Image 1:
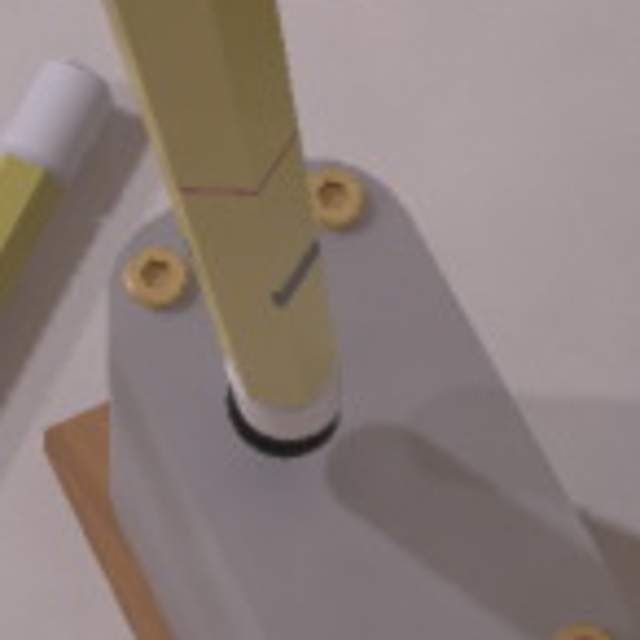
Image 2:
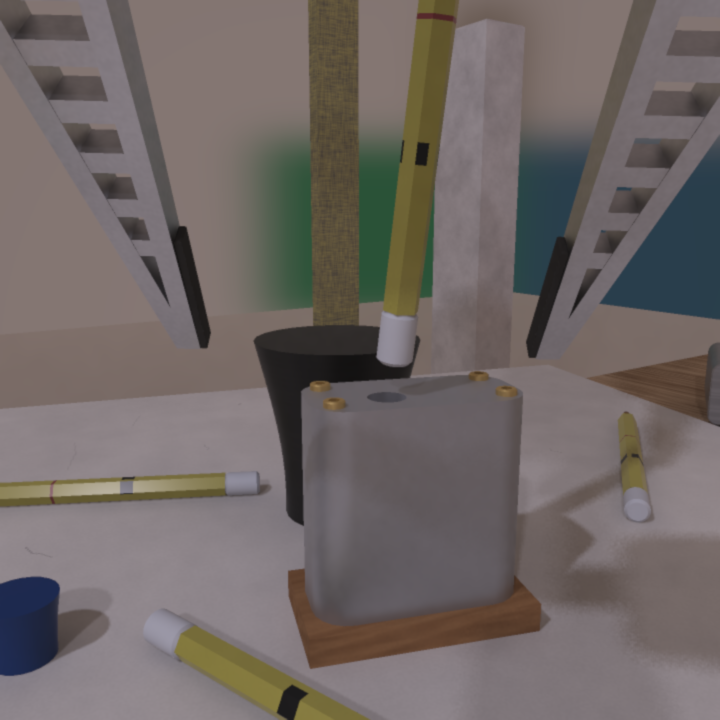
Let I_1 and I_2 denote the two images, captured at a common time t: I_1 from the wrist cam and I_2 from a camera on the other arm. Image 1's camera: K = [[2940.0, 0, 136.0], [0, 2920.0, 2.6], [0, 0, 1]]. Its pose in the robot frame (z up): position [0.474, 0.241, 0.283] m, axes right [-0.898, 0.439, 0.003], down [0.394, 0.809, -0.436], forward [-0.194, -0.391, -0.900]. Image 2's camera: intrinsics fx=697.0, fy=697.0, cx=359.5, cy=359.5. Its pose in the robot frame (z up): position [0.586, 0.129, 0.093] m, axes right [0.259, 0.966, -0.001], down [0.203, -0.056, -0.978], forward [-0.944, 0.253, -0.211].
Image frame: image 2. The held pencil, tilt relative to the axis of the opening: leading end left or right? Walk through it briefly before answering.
Leading end at (394, 362)
50 mm back along its center line: (420, 147)
If it were straight, that would be at (396, 147)
The difference has a component of 24.1 px right
At about 4.5 px/mm, that's 24.1 / 4.5 = 5.4 mm
Its top leans asin(5.4 / 50) = 6° that way, so its leading end points left
=> Left

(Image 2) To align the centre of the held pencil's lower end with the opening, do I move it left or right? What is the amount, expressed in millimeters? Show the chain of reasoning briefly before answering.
Leading end at (394, 362), opening at (386, 397)
Gap along the axis ≈ 8.8 mm
Pushed straight in, it lands at (393, 397)
Its miss has a component of 6.8 px right
Scale that way ≈ 4.08 px/mm
Offset = 6.8 / 4.08 = 1.7 mm
=> Left, 1.7 mm

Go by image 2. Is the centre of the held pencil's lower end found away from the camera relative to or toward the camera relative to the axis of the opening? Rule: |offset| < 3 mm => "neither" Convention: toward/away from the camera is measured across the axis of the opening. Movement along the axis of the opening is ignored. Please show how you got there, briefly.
Image 2: leading end at (394, 362), opening at (386, 397)
Image 1: leading end at (289, 388), opening at (284, 402)
Let g be the gap along the axis, d the offset away from image 2's camera, and s the offset to the right in image 2
s ≈ 1.7 mm
In image 2 it looks 8.4 mm out along the axis: 0.96 g + 0.26 d = 8.4
In image 1 it looks 0.2 mm across the axis (right is positive): 0.95 d + 0.31 s = 0.2
Solving: g = 8.8 mm, d = -0.3 mm
=> neither

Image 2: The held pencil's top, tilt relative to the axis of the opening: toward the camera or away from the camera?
Toward
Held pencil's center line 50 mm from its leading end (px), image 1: (250, 237)
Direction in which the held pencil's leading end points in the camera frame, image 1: [0.10, 0.32, 0.94]
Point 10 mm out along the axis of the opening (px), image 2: (387, 357)
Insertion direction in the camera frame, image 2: [0.00, 0.98, 0.21]
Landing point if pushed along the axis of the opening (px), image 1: (284, 421)
